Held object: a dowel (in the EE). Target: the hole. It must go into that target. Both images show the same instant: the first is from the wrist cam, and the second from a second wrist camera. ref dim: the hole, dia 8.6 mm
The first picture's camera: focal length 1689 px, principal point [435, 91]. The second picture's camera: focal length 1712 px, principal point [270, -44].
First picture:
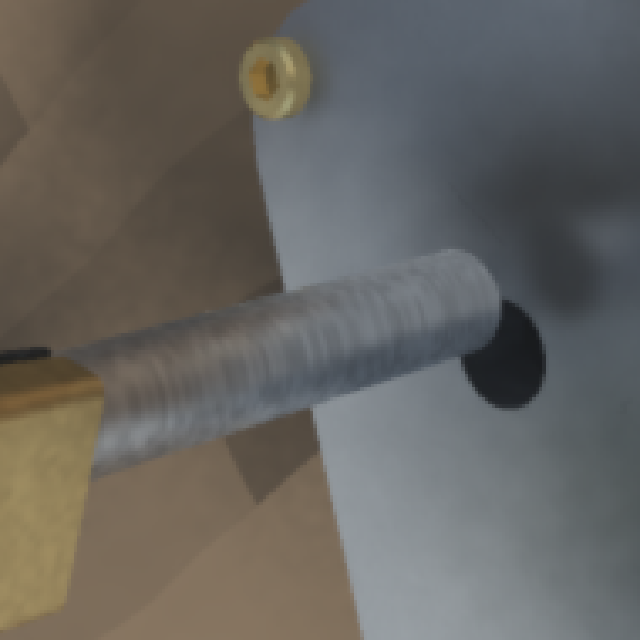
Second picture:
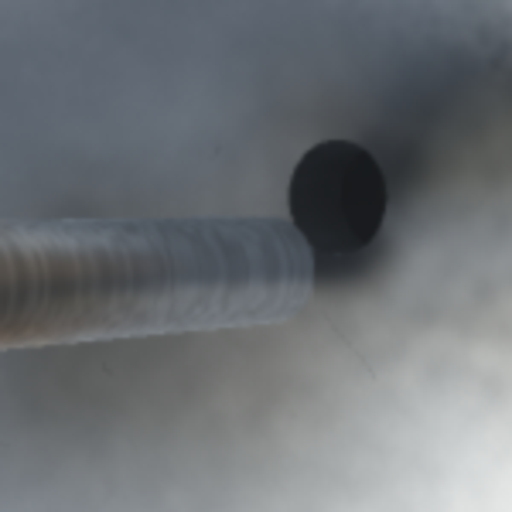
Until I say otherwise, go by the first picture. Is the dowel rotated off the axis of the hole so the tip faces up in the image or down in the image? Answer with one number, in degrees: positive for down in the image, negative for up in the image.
-1
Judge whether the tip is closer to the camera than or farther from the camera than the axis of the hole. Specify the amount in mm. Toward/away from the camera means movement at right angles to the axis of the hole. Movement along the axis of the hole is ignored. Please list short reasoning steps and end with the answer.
The first picture: tip at [458, 301], hole at [501, 353]
The second picture: tip at [271, 269], hole at [336, 197]
Let g be the gap along the axis, d the offset away from the first picture's camera, and s the offset downward in the first picture
s ≈ -4.5 mm
In the first picture it looks 1.8 mm out along the axis: 0.67 g + 0.74 d + 0.02 s = 1.8
In the second picture it looks 4.8 mm out along the axis: 0.52 g - 0.84 d + 0.18 s = 4.8
Solving: g = 6.1 mm, d = -2.9 mm
Final answer: Closer, 2.9 mm
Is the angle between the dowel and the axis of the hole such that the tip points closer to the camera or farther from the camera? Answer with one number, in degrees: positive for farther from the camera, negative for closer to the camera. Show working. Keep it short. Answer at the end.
If it were straight, the dowel would be seen about 43° from end-on
It's seen about 41° from end-on
Its rear end leans 43 - 41 = 2° closer to the camera, so its tip points farther from the camera
Final answer: 2
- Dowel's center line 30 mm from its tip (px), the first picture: [138, 396]
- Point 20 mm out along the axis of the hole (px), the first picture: [308, 413]
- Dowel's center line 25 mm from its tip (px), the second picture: [26, 282]
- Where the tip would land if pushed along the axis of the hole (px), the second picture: [316, 265]
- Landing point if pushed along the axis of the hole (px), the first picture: [512, 286]
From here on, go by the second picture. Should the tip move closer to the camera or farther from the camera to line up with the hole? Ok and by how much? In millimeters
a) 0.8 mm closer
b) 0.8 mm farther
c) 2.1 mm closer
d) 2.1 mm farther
c
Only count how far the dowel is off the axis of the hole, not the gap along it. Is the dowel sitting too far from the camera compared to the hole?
Yes
